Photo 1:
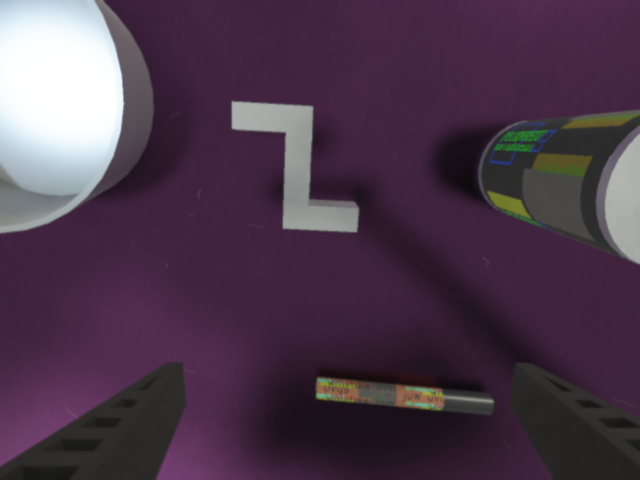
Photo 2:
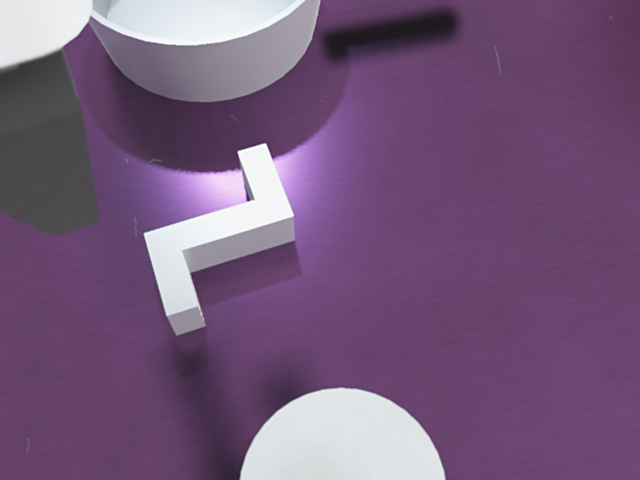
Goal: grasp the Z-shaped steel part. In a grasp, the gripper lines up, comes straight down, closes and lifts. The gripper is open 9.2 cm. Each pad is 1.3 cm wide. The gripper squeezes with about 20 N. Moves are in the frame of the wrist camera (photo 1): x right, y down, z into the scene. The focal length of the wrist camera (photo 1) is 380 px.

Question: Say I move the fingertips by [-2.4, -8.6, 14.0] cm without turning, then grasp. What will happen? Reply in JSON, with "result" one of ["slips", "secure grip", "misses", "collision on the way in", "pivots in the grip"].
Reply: {"result": "secure grip"}

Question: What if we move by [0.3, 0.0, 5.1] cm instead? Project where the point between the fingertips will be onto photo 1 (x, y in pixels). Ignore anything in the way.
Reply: [346, 337]

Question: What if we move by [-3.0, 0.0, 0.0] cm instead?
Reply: [241, 383]

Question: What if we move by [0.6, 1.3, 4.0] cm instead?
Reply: [356, 379]

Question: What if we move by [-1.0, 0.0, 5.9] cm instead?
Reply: [315, 332]
